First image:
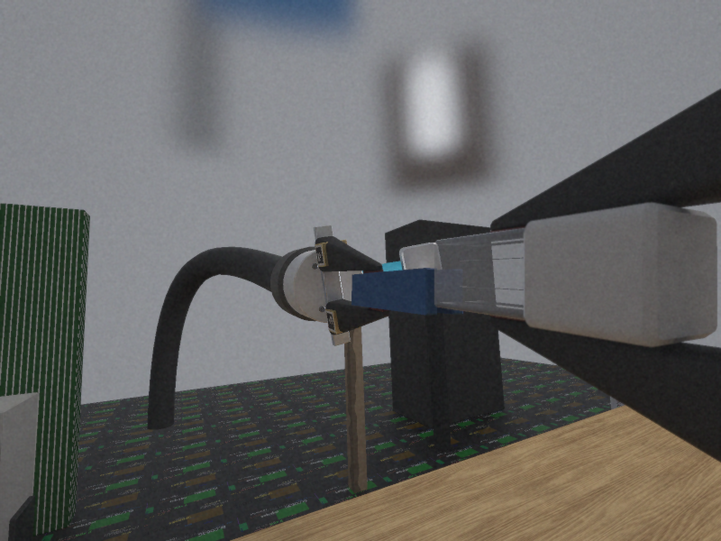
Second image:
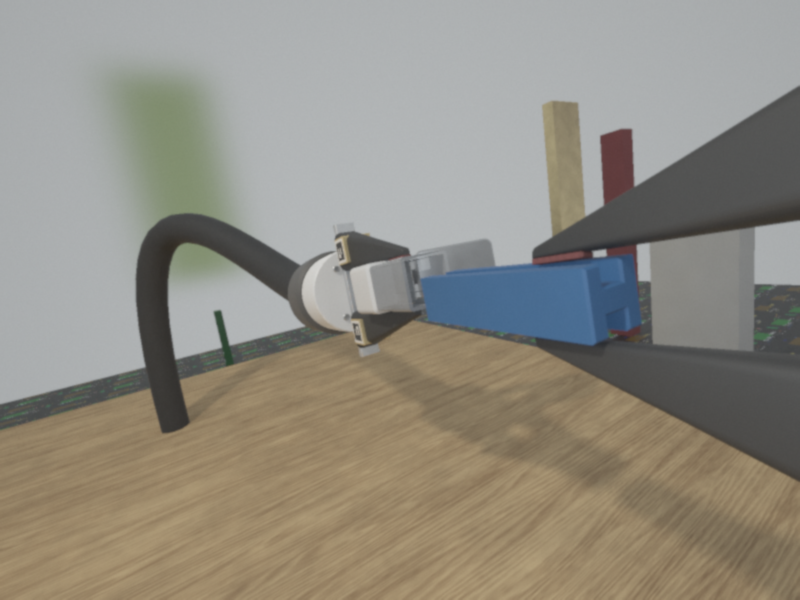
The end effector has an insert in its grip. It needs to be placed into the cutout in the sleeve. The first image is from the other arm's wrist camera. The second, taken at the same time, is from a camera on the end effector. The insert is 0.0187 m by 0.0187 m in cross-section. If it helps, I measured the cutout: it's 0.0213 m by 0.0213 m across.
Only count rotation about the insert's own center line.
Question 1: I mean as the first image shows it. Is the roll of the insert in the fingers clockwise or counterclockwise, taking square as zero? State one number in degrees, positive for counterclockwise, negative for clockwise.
-12
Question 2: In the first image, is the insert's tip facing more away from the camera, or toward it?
Toward
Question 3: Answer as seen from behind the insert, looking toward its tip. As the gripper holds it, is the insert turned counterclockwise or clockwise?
Counterclockwise
